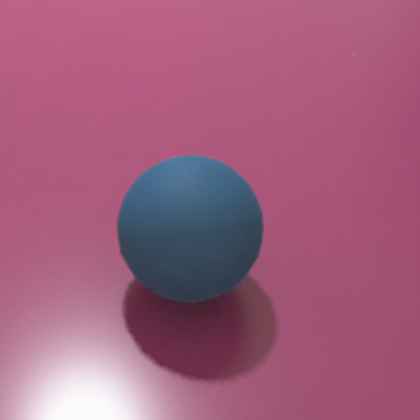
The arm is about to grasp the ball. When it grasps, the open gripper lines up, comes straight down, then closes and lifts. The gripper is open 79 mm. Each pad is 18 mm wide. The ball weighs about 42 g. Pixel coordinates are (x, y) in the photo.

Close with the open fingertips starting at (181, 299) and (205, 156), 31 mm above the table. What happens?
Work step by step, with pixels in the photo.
Way in: clear.
The fingers overlap it by 20 mm from their tips.
Width at the pads: 49 mm
Once gripped, the pads press on it about 10° from head-on.
Weight: about 42 g
Center of mass: (189, 228), 2 mm horizontally from the middle of where it's gripped
The pads can hold that.
Answer: It's held firmly, and lifts cleanly.
